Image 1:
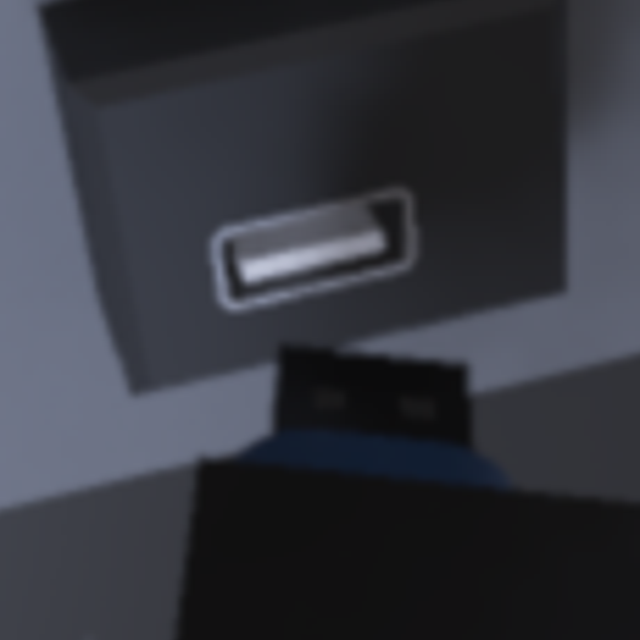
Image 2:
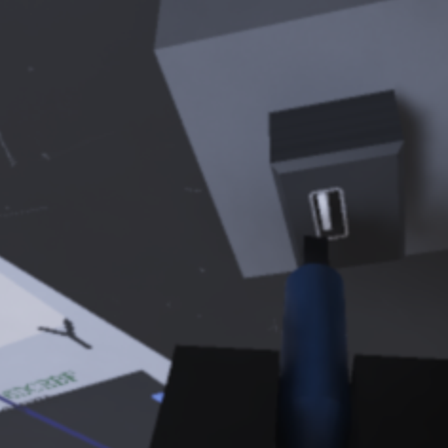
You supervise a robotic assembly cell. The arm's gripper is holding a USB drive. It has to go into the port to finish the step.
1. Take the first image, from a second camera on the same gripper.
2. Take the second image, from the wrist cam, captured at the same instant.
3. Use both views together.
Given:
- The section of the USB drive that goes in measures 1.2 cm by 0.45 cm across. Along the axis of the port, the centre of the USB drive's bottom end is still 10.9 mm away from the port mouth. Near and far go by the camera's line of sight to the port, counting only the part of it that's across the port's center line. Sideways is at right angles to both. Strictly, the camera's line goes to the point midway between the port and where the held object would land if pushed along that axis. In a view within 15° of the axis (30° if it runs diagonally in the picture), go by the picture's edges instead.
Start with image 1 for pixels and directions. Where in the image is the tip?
(369, 380)

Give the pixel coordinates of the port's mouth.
(315, 249)

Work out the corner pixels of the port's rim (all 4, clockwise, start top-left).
(217, 236), (404, 192), (409, 262), (227, 305)

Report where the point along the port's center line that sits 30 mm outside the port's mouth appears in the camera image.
(462, 506)

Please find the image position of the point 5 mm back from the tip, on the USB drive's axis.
(369, 427)

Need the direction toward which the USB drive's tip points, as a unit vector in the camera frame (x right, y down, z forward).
[0.06, -0.68, 0.73]

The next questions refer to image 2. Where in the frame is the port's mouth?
(329, 215)

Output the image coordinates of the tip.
(313, 263)

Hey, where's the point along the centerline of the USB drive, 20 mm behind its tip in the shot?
(312, 335)

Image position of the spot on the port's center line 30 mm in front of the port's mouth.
(341, 349)

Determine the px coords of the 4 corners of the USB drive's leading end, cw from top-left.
(303, 234), (328, 235), (323, 290), (299, 288)

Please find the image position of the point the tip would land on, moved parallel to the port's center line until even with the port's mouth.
(310, 218)

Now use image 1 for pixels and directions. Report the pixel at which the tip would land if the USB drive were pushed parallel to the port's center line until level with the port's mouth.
(323, 297)

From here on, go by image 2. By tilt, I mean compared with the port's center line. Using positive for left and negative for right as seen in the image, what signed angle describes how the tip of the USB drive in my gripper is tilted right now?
-2°

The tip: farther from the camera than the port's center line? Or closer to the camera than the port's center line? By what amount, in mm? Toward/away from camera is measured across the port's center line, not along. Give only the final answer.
0 mm

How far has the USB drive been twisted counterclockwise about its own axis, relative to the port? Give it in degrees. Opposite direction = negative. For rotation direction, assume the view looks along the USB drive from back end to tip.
-12

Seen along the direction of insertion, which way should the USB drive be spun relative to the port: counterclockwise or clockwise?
It should be spun counterclockwise.

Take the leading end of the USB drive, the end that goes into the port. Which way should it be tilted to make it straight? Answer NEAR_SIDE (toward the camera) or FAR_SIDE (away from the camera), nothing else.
NEAR_SIDE

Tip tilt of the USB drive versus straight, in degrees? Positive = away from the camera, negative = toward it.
+17°
